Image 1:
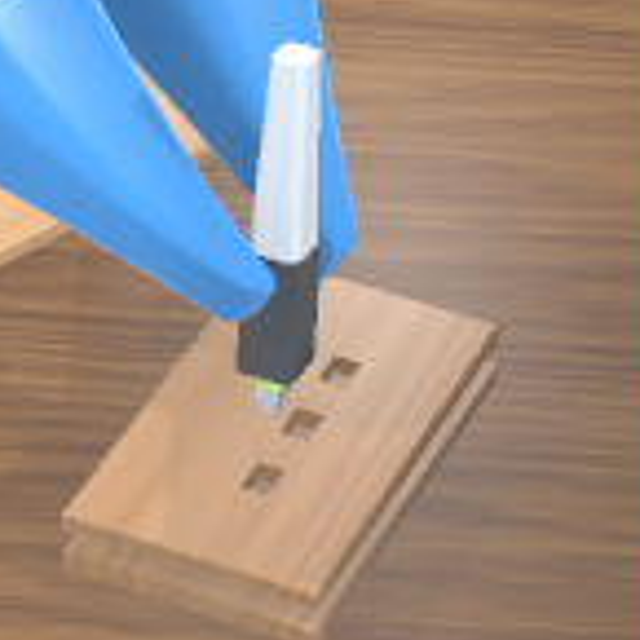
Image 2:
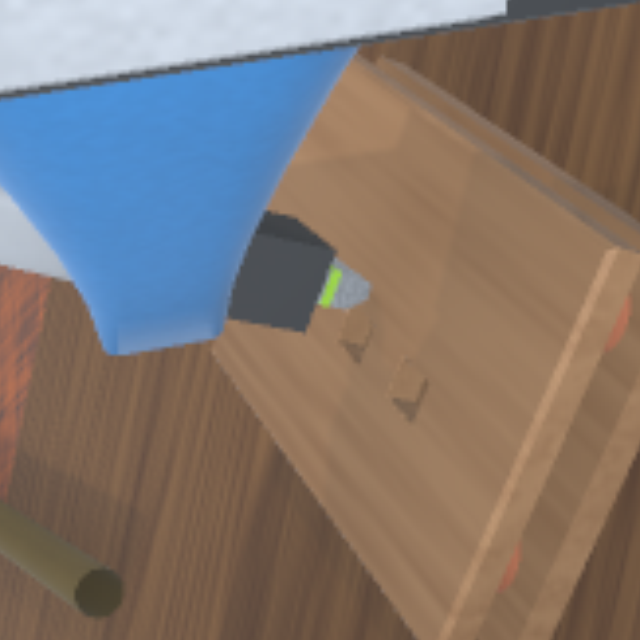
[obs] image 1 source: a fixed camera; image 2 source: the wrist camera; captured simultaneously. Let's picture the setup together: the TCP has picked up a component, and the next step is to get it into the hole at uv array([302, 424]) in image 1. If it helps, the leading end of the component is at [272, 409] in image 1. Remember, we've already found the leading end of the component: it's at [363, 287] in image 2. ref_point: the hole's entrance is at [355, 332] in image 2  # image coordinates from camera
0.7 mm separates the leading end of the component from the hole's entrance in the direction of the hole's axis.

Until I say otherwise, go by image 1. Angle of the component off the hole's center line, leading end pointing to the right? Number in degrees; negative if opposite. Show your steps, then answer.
Leading end at [272, 409]
30 mm back along its center line: [288, 160]
If it were straight, that would be at [276, 181]
The difference has a component of 12.1 px to the right
At about 9.93 px/mm, that's 12.1 / 9.93 = 1.2 mm
Its back end leans asin(1.2 / 30) = 2° that way, so its leading end points to the left
Answer: -2

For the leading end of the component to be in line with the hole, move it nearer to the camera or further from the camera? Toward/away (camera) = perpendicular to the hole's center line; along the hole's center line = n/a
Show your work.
Image 1: leading end at [272, 409], hole at [302, 424]
Image 2: leading end at [363, 287], hole at [355, 332]
Let g be the gap along the axis, d the offset away from image 1's camera, and s the offset to the right in image 1
s ≈ -3.2 mm
In image 1 it looks 1.4 mm out along the axis: 0.76 g + 0.65 d = 1.4
In image 2 it looks 0.1 mm out along the axis: 0.89 g - 0.46 d - 0.05 s = 0.1
Solving: g = 0.7 mm, d = 1.4 mm
Answer: Nearer

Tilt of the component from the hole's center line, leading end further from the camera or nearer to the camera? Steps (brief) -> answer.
Leading end at [272, 409]
30 mm back along its center line: [288, 160]
If it were straight, that would be at [276, 181]
The difference has a component of 22.5 px further from the camera
At about 5.98 px/mm, that's 22.5 / 5.98 = 3.8 mm
Its back end leans asin(3.8 / 30) = 7° that way, so its leading end points nearer to the camera
Answer: Nearer
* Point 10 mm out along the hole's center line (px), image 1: [303, 350]
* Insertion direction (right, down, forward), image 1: [-0.01, 0.77, 0.64]
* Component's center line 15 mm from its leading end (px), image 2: [181, 250]
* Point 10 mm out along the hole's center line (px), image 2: [230, 305]
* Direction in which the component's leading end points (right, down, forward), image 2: [0.81, 0.12, 0.58]
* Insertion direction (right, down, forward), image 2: [0.87, 0.17, 0.47]
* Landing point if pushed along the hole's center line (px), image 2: [372, 289]
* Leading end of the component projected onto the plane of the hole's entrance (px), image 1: [272, 414]

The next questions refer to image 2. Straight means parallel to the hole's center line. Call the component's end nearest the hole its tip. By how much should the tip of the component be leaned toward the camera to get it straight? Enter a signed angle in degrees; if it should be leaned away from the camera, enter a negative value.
7°

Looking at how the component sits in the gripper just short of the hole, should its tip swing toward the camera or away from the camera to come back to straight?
Its tip should swing 7° toward the camera.

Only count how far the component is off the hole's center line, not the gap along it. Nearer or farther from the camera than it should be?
nearer

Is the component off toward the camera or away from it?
toward
